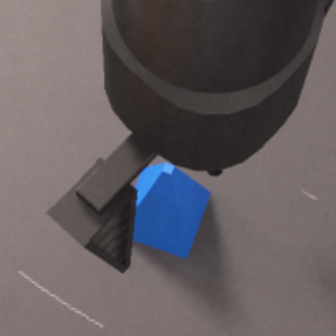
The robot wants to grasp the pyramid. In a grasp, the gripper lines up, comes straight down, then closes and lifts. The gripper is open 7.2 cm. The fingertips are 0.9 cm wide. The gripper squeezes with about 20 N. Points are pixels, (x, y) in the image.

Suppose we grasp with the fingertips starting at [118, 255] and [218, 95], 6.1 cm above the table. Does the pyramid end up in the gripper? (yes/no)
yes
